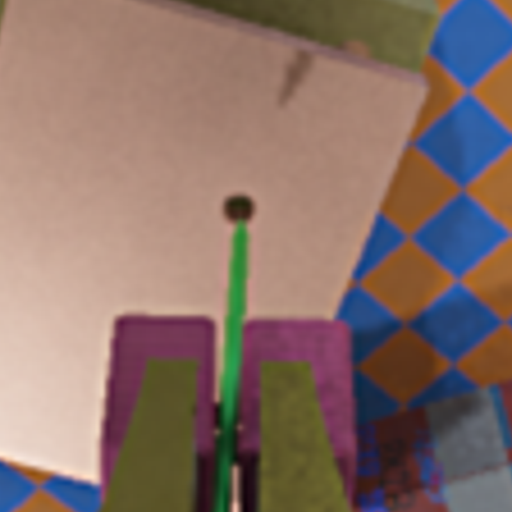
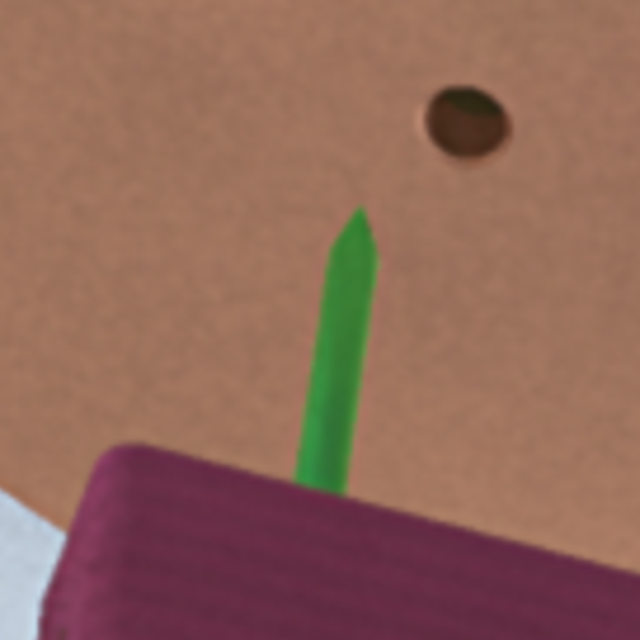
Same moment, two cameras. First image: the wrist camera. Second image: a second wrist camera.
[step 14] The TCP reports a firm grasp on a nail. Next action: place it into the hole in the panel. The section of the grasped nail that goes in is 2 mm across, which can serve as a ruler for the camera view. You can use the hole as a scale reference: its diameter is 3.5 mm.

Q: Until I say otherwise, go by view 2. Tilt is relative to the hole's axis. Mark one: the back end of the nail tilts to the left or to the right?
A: right

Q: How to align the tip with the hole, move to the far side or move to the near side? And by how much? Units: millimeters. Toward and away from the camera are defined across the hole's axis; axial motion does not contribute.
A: Far side, 0.5 mm

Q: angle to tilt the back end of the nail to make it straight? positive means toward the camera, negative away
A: +2°
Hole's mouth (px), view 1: [239, 210]
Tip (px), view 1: [242, 221]
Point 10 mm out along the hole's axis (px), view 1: [238, 251]
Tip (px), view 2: [360, 209]
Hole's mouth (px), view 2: [463, 127]
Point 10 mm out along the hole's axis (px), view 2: [417, 264]
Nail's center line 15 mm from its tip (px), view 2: [323, 463]
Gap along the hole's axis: 8.5 mm
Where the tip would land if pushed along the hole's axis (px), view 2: [402, 94]
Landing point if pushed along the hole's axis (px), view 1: [242, 186]

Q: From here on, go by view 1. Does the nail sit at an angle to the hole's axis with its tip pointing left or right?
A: Right

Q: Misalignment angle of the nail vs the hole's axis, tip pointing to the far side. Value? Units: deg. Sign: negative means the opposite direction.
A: -7

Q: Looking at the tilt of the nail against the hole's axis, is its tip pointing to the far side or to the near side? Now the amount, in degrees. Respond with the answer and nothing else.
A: Near side, 7°
